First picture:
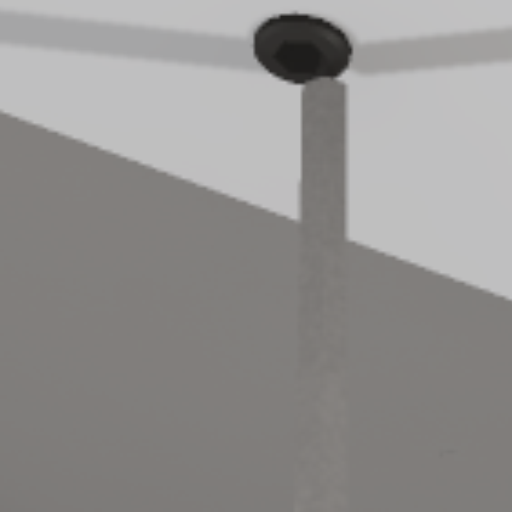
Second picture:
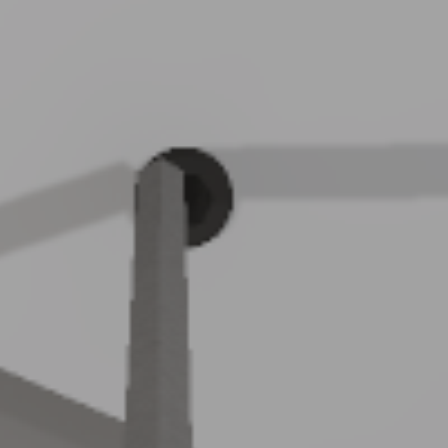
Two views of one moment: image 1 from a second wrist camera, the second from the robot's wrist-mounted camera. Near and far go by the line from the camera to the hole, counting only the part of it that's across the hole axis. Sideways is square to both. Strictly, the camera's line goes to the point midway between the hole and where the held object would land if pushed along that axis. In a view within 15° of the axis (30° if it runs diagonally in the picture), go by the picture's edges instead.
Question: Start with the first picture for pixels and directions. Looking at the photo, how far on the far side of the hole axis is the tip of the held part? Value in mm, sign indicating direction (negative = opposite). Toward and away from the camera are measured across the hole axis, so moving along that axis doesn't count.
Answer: 1
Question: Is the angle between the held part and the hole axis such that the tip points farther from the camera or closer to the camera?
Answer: Farther
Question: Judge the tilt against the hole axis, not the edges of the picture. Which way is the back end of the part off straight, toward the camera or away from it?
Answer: Toward the camera, by 2°.
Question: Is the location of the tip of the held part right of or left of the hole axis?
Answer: Right
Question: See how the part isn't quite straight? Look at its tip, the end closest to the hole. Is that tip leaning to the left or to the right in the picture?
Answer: Left
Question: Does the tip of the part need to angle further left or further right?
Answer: Further right
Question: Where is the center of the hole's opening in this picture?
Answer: (300, 57)
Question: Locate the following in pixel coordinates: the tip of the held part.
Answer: (324, 89)
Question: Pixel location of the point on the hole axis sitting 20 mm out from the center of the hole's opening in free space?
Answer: (254, 310)
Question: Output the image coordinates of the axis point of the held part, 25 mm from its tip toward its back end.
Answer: (321, 417)
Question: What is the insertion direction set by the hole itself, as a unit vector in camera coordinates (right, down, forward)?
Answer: [0.15, -0.82, 0.55]
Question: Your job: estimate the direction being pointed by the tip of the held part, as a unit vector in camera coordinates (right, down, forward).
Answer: [0.02, -0.82, 0.57]
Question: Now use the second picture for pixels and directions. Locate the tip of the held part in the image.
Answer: (160, 183)
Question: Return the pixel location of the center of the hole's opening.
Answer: (185, 200)
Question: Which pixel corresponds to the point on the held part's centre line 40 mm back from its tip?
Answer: (158, 406)
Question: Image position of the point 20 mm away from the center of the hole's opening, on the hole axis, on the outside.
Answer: (232, 288)
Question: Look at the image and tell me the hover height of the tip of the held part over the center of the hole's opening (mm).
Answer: 1 mm
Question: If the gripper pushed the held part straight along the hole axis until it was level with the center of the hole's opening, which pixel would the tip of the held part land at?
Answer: (158, 178)
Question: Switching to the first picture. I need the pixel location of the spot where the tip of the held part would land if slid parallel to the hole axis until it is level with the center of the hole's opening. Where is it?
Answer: (327, 74)
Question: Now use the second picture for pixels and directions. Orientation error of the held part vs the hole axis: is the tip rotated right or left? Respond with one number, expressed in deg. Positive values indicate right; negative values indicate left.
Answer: 7
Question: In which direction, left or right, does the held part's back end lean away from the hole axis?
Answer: Left
